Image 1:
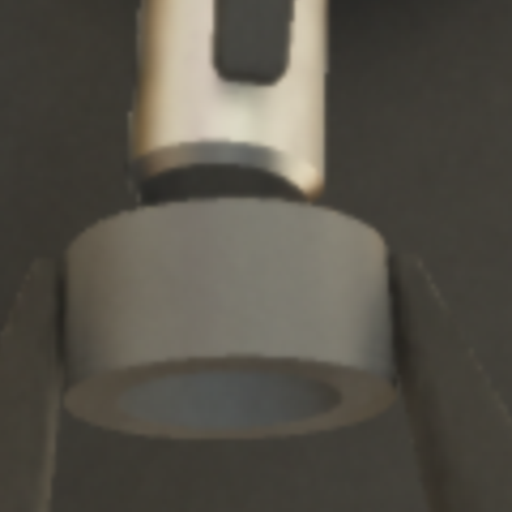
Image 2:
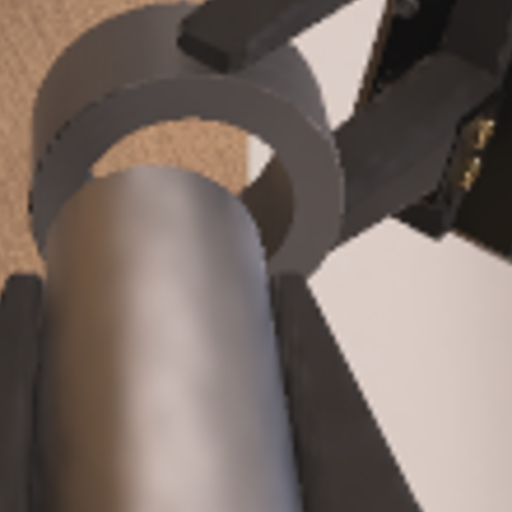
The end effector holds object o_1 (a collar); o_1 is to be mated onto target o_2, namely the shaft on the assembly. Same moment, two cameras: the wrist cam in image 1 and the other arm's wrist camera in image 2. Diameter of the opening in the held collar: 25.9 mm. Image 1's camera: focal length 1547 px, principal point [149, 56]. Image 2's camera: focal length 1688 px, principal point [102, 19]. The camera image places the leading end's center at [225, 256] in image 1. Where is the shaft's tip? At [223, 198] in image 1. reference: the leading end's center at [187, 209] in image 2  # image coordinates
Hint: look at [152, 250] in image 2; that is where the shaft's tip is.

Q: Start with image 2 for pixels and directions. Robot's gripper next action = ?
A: Swing the collar's back end 5° farther from the camera, pivoting on its leading end. Move the collar 0.44 cm left and 0.06 cm closer to the camera. Then slide it straight on.
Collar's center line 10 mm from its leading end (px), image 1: [227, 338]
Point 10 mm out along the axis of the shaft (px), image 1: [219, 274]
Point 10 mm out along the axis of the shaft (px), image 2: [150, 204]
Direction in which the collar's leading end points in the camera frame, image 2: [0.03, 0.49, -0.87]
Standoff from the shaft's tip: 0.93 cm
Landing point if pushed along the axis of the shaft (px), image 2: [191, 252]
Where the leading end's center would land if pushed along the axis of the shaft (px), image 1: [228, 184]
